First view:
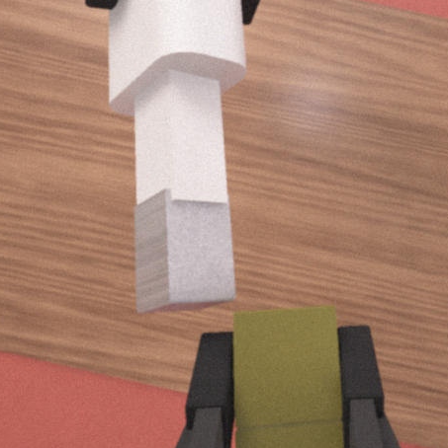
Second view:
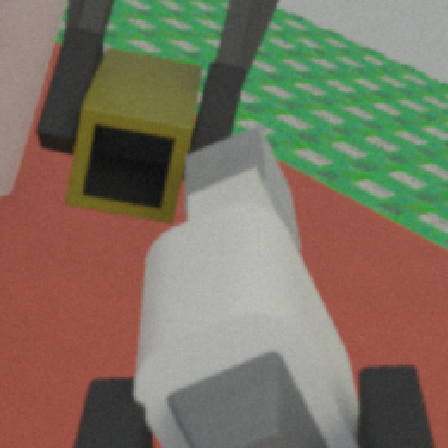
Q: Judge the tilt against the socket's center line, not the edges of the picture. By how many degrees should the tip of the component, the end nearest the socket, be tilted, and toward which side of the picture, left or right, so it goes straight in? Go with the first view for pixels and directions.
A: 3° to the left
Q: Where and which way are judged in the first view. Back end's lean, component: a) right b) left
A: b
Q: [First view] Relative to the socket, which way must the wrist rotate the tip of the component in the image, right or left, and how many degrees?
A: Left, 3 degrees
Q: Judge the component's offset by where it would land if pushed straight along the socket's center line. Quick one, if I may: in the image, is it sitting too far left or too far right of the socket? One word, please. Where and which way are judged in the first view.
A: left
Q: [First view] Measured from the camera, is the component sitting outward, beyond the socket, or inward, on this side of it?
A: Inward
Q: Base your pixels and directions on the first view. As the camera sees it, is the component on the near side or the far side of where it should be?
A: the near side
